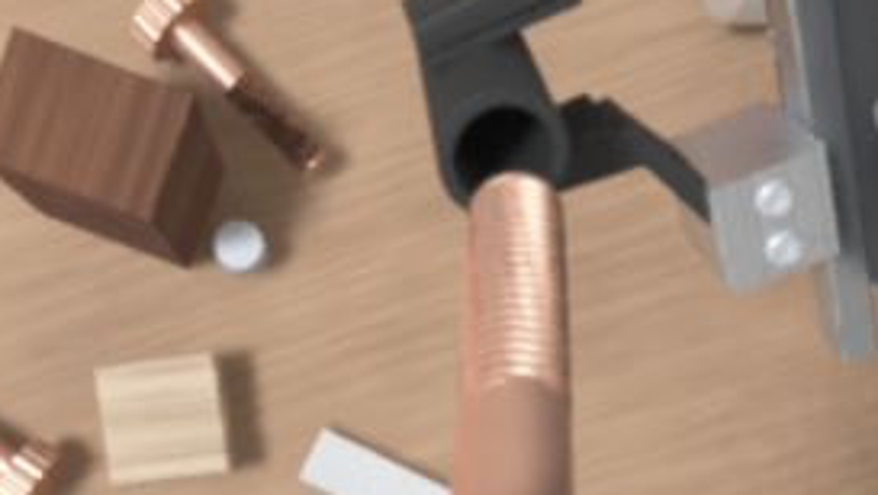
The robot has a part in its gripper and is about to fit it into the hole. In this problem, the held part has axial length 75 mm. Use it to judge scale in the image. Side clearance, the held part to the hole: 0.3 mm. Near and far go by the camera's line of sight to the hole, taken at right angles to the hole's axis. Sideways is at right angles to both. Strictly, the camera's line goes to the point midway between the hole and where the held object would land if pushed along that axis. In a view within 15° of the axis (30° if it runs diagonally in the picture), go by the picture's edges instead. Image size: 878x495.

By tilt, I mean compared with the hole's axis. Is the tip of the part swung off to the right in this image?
Yes.
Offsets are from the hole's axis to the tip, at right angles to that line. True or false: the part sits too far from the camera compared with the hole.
True
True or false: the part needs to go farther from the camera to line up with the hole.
False
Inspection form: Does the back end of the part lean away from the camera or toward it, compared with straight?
The back end leans 7° away from the camera.
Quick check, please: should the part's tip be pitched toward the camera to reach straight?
No
